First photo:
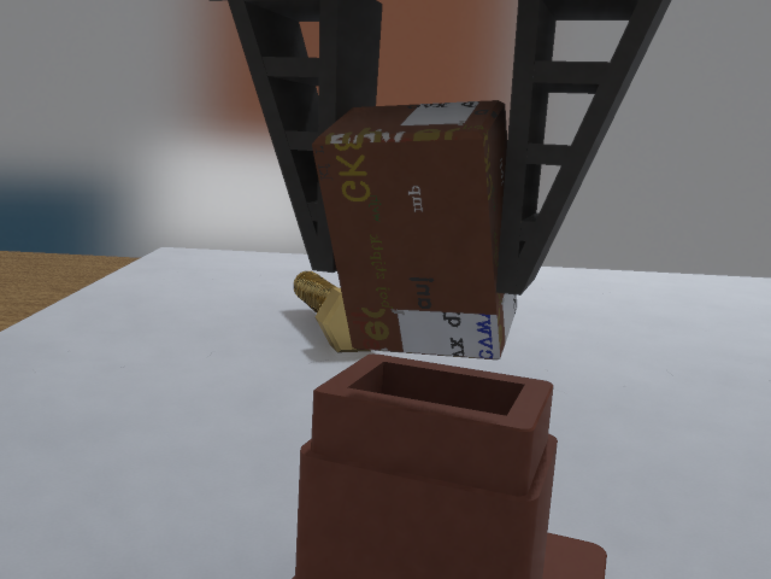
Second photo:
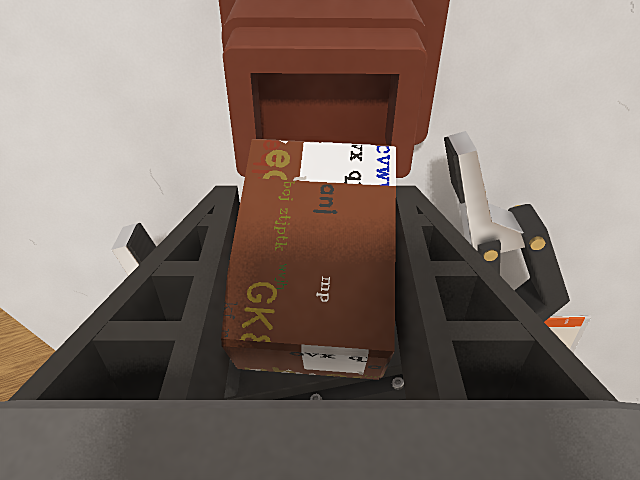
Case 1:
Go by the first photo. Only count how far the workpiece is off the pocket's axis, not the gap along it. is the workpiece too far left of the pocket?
yes
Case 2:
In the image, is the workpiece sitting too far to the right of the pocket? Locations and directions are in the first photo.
No
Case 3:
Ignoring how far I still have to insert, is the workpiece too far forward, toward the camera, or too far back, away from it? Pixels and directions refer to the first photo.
It's too far forward.
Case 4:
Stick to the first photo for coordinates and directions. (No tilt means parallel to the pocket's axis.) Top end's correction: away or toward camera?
away
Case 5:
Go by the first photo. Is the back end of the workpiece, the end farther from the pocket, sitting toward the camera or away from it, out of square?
Toward the camera
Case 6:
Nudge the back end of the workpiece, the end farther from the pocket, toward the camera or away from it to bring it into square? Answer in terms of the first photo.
Away from it
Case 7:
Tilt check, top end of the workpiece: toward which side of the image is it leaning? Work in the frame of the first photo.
Left
